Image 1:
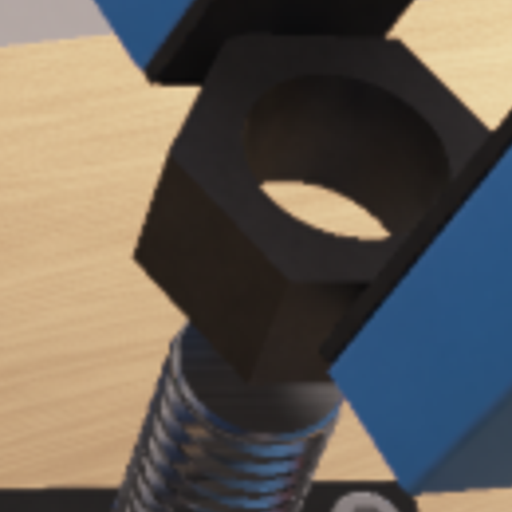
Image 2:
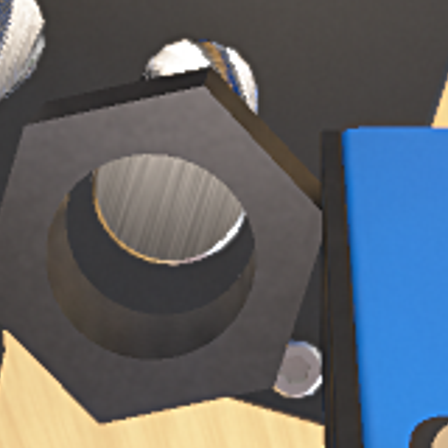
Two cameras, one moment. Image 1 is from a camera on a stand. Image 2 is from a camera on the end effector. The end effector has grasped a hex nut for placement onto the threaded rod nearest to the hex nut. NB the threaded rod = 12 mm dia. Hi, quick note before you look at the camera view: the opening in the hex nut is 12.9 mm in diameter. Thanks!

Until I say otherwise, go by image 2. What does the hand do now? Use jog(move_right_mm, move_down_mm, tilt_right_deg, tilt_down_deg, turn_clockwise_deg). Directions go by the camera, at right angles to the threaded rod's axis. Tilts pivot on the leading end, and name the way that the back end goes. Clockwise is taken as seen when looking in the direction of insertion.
jog(0.0, -0.2, 0, 0, 0)
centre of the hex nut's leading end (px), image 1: [304, 261]
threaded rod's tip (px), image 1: [261, 365]
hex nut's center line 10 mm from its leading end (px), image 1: [346, 156]
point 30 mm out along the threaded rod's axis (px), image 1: [386, 48]
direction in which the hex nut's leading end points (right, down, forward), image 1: [-0.28, 0.67, 0.69]
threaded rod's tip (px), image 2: [170, 188]
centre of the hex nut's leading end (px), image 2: [161, 221]
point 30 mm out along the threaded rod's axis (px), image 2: [139, 294]
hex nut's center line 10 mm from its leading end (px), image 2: [151, 257]
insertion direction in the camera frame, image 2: [0.00, -0.15, 0.99]
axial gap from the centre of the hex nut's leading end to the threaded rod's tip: 10.5 mm
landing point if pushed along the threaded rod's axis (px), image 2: [171, 190]
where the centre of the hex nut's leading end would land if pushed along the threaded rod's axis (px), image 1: [263, 364]
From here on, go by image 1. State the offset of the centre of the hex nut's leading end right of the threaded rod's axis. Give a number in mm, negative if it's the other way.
0.1
